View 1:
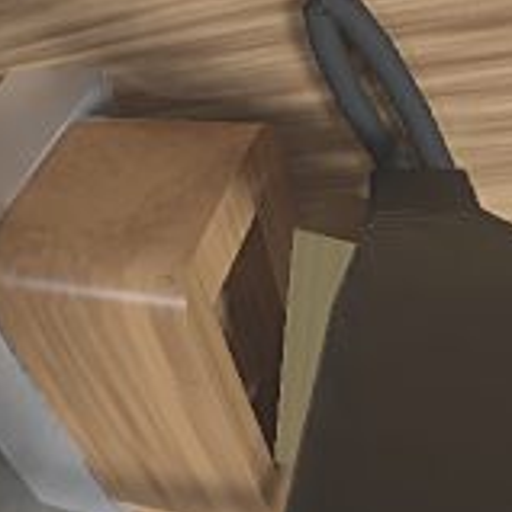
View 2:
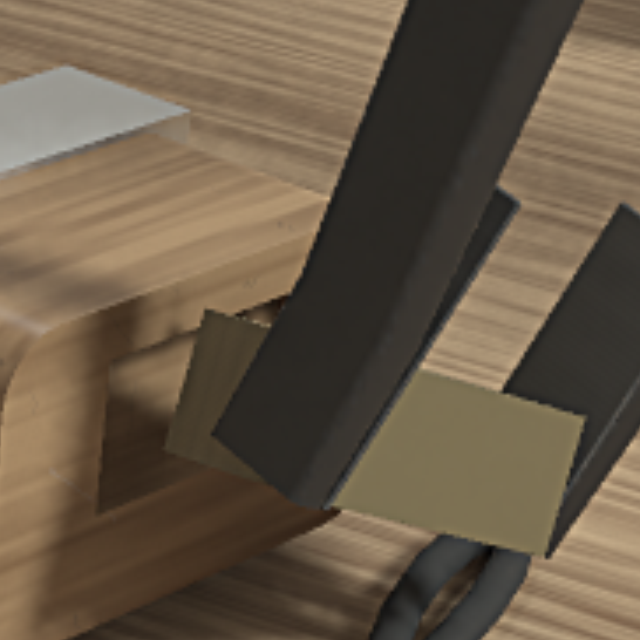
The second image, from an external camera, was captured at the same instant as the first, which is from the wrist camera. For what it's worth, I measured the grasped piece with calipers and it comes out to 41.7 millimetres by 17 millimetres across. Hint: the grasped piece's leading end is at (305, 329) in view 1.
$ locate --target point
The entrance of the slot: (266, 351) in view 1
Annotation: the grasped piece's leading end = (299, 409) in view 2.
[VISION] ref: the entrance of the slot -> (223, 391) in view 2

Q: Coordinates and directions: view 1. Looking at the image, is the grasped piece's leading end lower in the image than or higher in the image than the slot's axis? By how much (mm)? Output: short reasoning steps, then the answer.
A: Leading end at (305, 329), slot at (266, 351)
Gap along the axis ≈ 7.3 mm
Pushed straight in, it lands at (261, 324)
Its miss has a component of 26.2 px up in the image
Scale that way ≈ 6.15 px/mm
Offset = 26.2 / 6.15 = 4.3 mm
=> Higher, 4.3 mm
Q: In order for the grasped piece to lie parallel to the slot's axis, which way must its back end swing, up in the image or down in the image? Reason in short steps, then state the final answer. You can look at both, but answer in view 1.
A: Leading end at (305, 329)
10 mm back along its center line: (365, 346)
If it were straight, that would be at (367, 336)
The difference has a component of 10.6 px down in the image
At about 6.44 px/mm, that's 10.6 / 6.44 = 1.6 mm
Its back end leans asin(1.6 / 10) = 9° that way, so its leading end points up in the image
=> Up
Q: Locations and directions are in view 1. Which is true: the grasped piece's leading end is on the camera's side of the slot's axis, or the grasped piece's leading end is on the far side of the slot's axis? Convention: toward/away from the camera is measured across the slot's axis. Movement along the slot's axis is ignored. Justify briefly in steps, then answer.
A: View 1: leading end at (305, 329), slot at (266, 351)
View 2: leading end at (299, 409), slot at (223, 391)
Let g be the gap along the axis, d the offset away from view 1's camera, and s the offset downward in view 1
s ≈ -4.3 mm
In view 1 it looks 5.6 mm out along the axis: 0.94 g + 0.35 d + 0.01 s = 5.6
In view 2 it looks -1.4 mm across the axis (down is positive): 0.91 d - 0.43 s = -1.4
Solving: g = 7.3 mm, d = -3.6 mm
=> Camera's side
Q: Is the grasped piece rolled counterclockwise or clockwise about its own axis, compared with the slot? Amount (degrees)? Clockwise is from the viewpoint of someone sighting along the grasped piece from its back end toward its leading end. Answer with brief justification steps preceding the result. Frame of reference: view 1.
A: Across its leading end, its midline runs from (295, 434) to (317, 208)
Matched to the slot, that would run from (314, 402) to (294, 237)
So it's rolled about 23° clockwise
=> Clockwise, 23°
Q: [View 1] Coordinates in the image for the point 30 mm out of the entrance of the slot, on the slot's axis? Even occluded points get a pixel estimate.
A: (449, 371)
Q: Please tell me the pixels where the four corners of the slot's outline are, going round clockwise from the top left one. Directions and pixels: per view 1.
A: (256, 212), (306, 384), (276, 471), (212, 306)
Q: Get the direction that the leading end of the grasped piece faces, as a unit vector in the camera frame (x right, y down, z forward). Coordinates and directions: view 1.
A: [-0.94, -0.21, 0.27]
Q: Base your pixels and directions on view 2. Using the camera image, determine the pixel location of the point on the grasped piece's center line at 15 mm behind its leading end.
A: (394, 439)
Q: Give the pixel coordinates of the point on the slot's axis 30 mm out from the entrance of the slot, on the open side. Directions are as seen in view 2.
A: (430, 475)
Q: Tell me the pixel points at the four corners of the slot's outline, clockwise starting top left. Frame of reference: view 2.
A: (110, 360), (345, 271), (328, 419), (94, 516)
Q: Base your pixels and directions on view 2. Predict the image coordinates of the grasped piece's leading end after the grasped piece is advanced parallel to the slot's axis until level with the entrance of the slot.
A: (250, 389)
